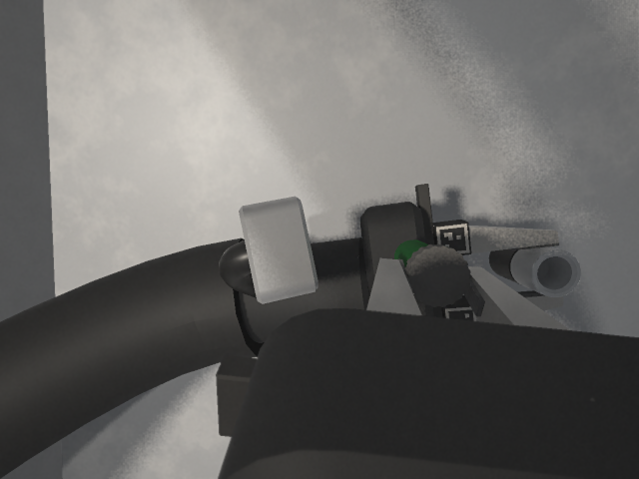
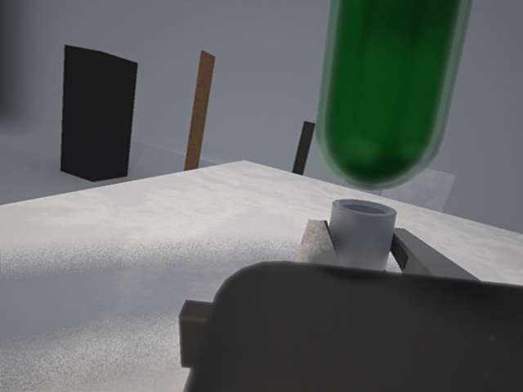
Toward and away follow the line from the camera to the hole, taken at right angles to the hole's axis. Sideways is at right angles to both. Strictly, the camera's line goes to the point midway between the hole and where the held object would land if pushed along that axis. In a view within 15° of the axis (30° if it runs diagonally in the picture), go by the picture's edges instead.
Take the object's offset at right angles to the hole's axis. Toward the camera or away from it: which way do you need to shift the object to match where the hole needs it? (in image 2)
Away
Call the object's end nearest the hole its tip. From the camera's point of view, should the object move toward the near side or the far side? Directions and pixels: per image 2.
Toward the far side.
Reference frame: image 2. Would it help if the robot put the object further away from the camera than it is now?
Yes
